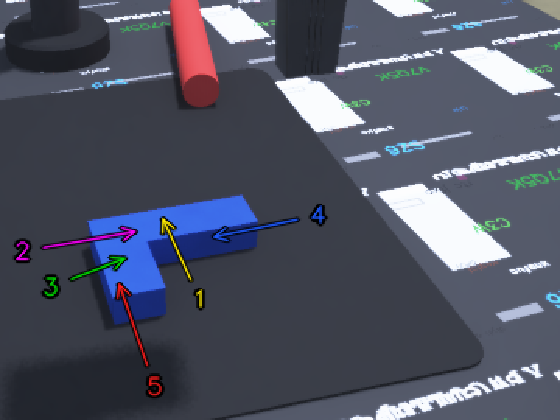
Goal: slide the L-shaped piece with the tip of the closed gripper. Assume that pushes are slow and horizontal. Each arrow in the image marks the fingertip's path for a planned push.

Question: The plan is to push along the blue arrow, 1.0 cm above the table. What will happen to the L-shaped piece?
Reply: It slides along with almost no turn.
